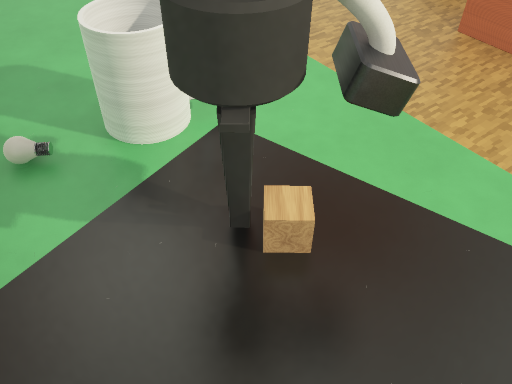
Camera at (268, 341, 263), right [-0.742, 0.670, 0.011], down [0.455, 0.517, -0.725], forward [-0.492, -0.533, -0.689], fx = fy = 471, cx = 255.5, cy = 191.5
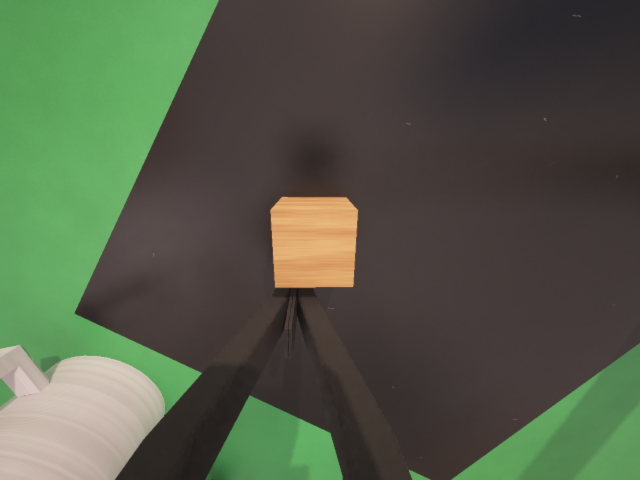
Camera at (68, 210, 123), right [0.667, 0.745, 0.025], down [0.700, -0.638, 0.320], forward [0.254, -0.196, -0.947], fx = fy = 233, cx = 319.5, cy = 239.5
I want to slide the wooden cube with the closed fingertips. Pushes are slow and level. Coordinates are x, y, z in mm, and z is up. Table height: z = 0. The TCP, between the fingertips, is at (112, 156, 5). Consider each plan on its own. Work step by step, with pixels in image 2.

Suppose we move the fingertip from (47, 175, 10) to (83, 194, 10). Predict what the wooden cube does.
Center of mass: (314, 238)
Path: (228, 178) to (310, 208)
Looking along the push, its line passes 11 mm left of the center of mass.
Pushing on the left turns it clockwise.
Answer: It slides, and turns clockwise by about 50° (seen from above).

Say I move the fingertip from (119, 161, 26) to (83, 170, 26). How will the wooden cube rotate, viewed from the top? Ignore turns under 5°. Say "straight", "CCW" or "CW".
Center of mass: (314, 238)
Path: (308, 312) to (269, 252)
Looking along the push, its line passes 19 mm left of the center of mass.
Pushing on the left turns it clockwise.
Answer: CW
